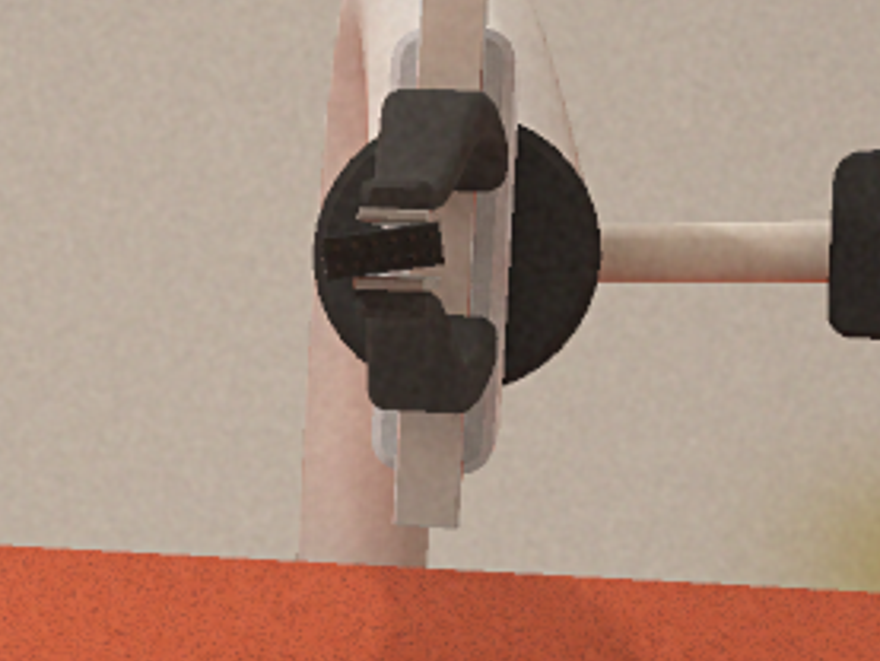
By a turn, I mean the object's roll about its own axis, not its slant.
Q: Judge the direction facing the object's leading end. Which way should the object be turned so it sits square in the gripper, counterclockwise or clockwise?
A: clockwise
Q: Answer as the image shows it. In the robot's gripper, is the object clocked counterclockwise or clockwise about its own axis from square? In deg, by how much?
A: 10 deg counterclockwise
